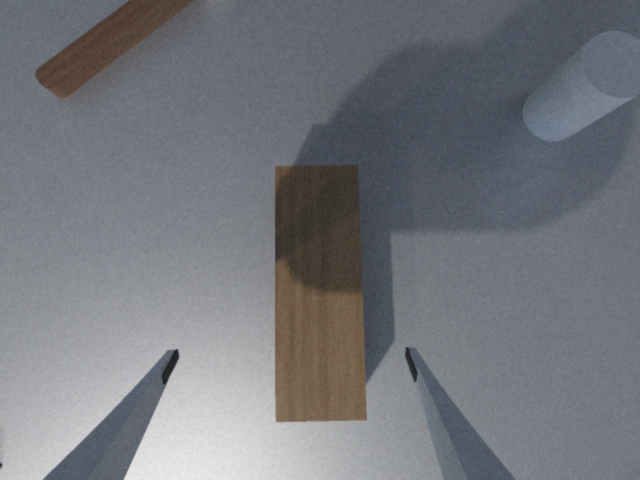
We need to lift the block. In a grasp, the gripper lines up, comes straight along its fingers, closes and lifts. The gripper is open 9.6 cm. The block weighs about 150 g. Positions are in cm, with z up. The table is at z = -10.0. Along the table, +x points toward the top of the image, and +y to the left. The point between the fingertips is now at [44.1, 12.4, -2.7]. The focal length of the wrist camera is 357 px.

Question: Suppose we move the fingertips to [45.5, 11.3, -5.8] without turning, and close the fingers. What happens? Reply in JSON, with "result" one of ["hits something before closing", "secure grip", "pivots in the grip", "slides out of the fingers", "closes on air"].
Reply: {"result": "closes on air"}

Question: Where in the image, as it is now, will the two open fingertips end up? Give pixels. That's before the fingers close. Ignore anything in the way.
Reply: [223, 315] and [410, 313]

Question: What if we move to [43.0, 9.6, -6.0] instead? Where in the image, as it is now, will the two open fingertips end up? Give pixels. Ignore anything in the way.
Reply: [256, 365] and [443, 363]

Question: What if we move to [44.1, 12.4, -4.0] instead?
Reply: [189, 348] and [398, 346]

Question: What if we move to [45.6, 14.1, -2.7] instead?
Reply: [142, 316] and [365, 314]

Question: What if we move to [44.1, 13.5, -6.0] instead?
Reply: [180, 342] and [367, 340]
